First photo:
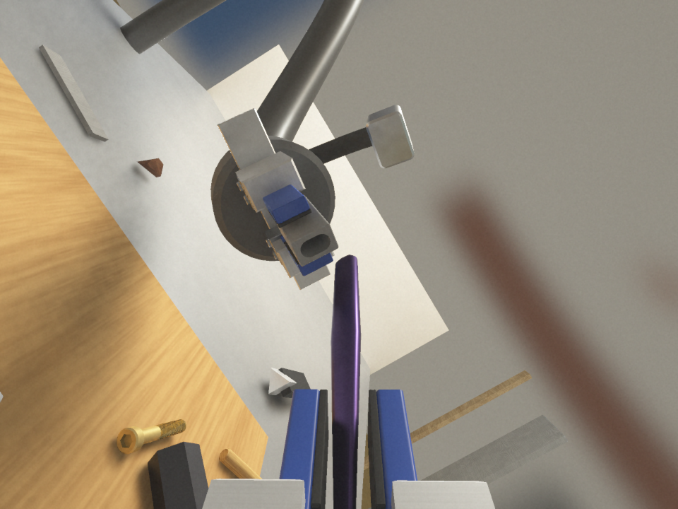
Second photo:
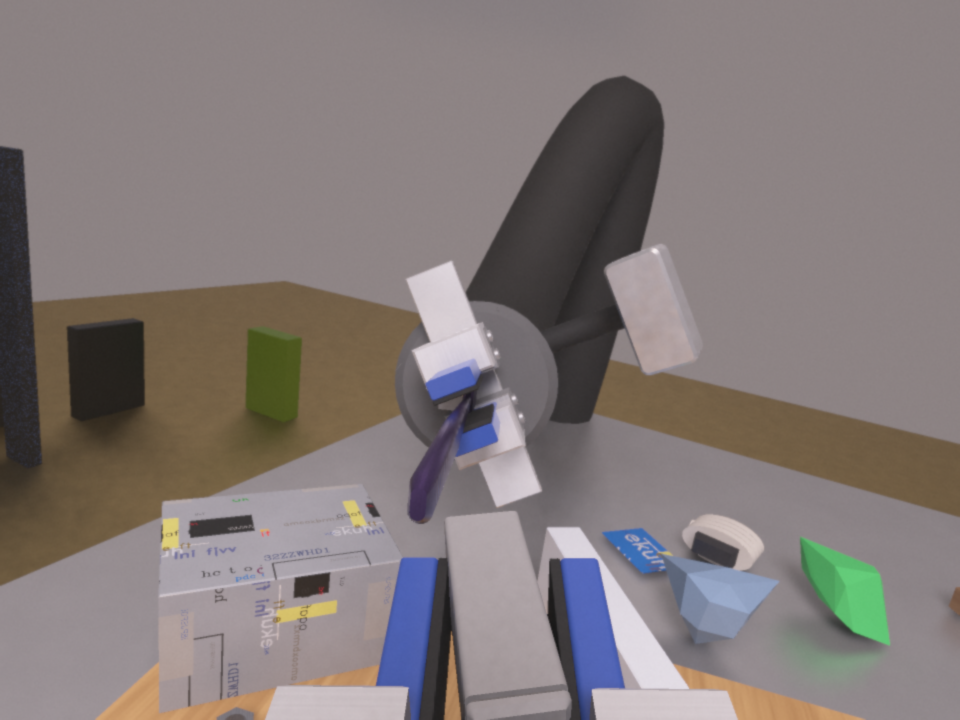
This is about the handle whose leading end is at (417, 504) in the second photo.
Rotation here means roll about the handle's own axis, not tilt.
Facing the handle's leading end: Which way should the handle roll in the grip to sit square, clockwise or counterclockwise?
counterclockwise
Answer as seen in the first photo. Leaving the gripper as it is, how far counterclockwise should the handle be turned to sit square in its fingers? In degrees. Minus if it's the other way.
-26.6
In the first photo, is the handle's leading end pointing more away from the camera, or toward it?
away
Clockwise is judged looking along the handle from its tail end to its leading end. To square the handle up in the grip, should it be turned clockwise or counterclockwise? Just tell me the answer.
clockwise
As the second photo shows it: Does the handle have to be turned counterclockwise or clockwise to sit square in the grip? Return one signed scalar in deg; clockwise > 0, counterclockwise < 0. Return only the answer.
-26.6
